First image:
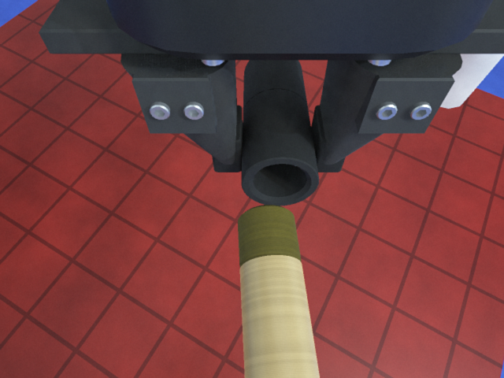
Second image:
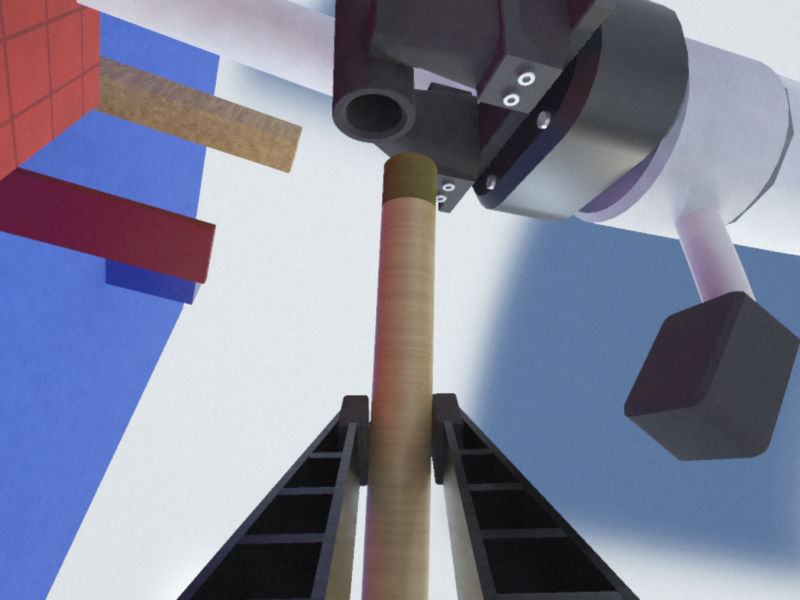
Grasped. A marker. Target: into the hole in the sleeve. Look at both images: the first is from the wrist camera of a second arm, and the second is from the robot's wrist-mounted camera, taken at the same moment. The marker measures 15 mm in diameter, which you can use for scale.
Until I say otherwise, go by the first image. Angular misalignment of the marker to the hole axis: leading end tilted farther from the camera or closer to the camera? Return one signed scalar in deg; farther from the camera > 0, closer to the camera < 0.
-3

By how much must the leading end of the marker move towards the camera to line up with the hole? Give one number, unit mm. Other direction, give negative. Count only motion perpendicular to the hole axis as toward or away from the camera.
-9.6
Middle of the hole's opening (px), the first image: (280, 184)
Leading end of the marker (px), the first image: (265, 217)
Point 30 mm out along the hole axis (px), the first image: (285, 272)
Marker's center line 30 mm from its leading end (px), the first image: (277, 338)
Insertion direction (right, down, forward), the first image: [0.00, -0.79, 0.61]
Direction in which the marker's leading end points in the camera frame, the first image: [-0.06, -0.81, 0.58]
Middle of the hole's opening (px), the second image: (373, 118)
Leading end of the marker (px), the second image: (410, 165)
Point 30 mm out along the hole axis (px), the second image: (374, 206)
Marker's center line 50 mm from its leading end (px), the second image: (404, 338)
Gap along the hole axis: 18.5 mm
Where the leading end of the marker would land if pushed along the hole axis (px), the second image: (408, 111)
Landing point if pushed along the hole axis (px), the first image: (264, 165)

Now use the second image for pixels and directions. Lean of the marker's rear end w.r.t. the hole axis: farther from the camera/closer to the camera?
Farther

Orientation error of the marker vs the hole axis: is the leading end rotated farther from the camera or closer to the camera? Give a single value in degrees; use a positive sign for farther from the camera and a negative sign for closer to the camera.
-3

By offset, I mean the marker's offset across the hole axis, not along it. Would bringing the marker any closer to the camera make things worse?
Yes

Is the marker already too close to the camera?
Yes
